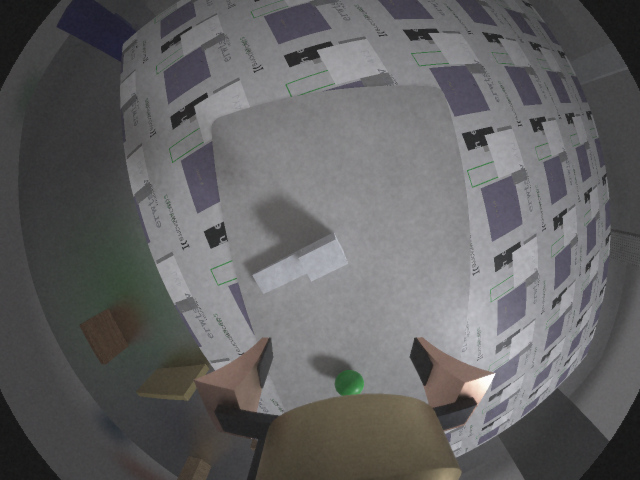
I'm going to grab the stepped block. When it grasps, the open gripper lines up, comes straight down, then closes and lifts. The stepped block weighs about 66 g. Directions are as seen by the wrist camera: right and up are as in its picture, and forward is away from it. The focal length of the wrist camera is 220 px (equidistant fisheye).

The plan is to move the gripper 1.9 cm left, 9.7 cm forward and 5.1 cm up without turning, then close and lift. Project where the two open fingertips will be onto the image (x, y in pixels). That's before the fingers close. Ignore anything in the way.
(272, 259) and (362, 262)

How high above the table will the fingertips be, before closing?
2.4 cm

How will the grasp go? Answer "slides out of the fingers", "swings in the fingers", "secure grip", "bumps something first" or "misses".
secure grip

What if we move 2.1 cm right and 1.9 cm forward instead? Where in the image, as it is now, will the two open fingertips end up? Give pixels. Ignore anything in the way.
(304, 337) and (426, 333)

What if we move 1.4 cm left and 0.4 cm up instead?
(252, 340) and (394, 344)
